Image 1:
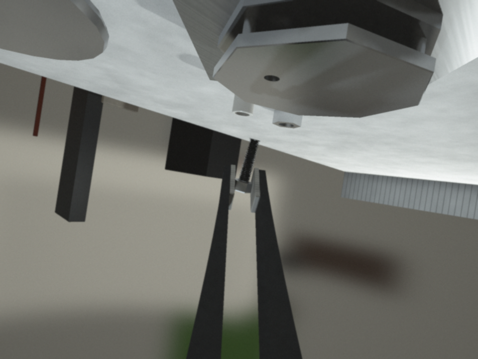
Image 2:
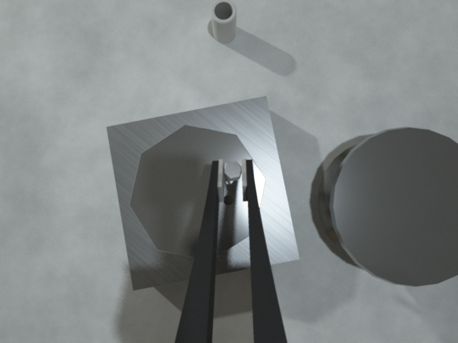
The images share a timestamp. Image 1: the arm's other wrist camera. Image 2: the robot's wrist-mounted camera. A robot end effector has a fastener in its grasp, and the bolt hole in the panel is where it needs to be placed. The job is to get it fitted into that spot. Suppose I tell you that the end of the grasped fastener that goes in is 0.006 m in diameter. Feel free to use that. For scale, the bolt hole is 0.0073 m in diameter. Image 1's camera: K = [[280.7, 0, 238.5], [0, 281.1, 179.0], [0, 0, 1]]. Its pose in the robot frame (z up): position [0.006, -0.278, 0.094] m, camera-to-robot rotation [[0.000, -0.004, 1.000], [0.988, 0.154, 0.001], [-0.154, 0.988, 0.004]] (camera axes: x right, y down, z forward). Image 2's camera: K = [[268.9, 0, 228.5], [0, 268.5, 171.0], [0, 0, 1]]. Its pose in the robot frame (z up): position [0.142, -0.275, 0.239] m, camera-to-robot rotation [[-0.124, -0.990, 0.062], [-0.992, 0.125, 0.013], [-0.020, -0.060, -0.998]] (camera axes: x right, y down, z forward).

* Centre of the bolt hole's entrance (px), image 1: (271, 78)
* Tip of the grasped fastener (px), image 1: (255, 139)
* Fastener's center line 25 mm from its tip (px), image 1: (242, 186)
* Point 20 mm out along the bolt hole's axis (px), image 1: (265, 122)
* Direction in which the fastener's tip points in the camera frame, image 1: [0.26, -0.95, -0.15]
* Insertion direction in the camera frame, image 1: [0.15, -0.99, 0.00]
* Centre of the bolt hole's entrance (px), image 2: (228, 200)
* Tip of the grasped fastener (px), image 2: (229, 179)
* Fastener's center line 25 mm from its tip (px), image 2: (232, 171)
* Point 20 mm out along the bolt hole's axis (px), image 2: (227, 201)
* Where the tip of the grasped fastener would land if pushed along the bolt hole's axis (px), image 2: (229, 180)
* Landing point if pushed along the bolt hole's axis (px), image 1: (263, 87)

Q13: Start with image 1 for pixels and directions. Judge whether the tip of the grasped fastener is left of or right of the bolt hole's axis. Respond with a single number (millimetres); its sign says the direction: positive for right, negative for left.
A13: -3.4

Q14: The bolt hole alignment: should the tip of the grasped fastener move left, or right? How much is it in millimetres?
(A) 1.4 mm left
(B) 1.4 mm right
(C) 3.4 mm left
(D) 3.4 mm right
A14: D

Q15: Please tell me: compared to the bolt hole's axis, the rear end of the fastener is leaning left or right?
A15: Left

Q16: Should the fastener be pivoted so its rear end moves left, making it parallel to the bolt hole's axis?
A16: No

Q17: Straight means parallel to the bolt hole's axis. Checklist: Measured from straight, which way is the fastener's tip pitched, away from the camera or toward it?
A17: The tip is pitched 8° toward the camera.

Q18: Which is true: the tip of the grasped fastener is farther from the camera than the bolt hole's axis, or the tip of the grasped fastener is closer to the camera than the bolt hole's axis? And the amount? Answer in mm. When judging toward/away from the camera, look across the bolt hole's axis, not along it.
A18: Farther, 13.3 mm

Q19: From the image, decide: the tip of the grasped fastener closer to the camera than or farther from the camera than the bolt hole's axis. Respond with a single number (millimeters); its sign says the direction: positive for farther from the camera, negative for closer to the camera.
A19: 13.3
